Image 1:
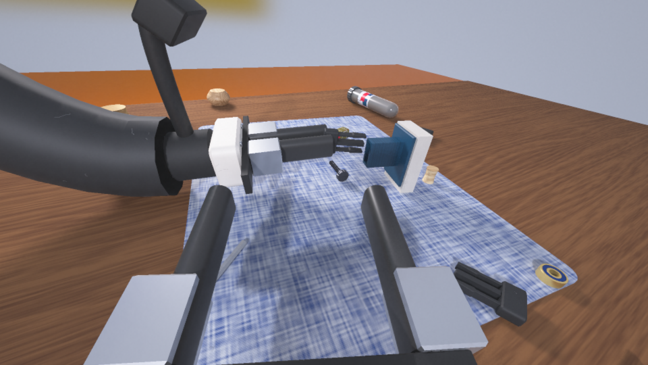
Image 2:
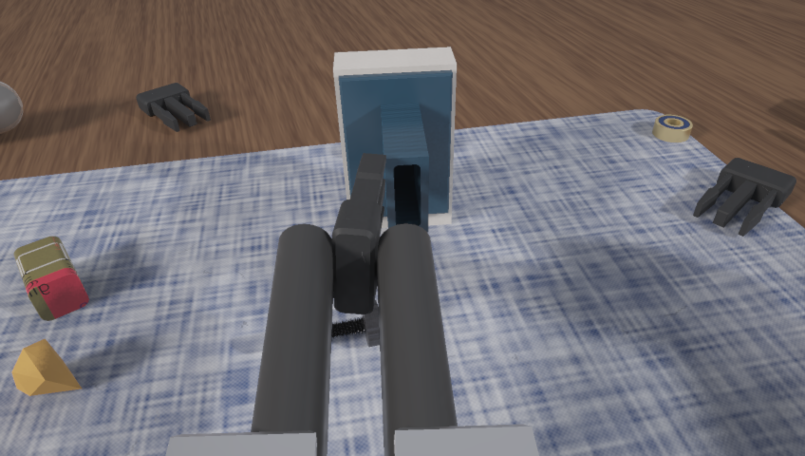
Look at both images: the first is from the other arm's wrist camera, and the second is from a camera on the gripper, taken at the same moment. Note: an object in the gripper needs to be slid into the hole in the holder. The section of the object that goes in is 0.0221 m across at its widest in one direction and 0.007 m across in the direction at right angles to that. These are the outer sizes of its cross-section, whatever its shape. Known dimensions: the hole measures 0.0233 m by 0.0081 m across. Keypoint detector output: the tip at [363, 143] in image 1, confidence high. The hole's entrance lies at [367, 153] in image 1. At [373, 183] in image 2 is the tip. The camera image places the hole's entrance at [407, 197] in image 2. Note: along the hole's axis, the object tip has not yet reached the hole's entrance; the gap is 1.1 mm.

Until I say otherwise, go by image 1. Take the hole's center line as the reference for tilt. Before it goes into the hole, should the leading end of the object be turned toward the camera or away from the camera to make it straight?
away

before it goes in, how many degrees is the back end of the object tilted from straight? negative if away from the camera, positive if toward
-5°

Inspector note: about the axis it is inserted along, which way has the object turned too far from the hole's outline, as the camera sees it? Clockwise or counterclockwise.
clockwise

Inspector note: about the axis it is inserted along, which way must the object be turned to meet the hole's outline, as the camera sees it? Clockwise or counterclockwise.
counterclockwise

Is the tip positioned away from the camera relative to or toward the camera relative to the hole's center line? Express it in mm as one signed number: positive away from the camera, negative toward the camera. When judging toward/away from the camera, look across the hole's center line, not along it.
6.0

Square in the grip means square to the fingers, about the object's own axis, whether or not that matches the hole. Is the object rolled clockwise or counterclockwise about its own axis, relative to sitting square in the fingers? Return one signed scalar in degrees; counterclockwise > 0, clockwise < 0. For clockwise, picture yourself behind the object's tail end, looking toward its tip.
0

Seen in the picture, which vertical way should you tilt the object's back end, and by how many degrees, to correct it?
Down, 6°

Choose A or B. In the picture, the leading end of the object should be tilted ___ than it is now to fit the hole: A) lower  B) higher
B

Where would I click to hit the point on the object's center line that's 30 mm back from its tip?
[336, 141]

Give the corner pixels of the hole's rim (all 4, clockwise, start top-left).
[367, 141], [370, 144], [366, 164], [363, 160]

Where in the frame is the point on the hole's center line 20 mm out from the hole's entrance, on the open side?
[349, 154]

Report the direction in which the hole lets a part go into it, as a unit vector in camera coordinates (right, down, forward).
[0.97, -0.08, 0.21]

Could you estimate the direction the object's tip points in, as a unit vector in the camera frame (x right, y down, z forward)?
[0.99, 0.04, 0.14]

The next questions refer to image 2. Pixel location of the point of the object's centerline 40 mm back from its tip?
[355, 266]

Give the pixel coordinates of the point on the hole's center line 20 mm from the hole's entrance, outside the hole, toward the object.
[412, 237]

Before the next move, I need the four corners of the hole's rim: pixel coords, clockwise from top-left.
[393, 165], [420, 164], [421, 226], [395, 227]

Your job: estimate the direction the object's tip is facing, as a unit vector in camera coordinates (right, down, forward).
[0.07, -0.57, 0.82]

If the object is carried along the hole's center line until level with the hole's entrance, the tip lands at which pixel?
[373, 181]

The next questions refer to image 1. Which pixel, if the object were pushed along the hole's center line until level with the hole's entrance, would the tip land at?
[364, 143]

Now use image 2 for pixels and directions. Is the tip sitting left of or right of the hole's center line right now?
Left

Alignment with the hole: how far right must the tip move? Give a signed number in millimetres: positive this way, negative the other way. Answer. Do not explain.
10.0
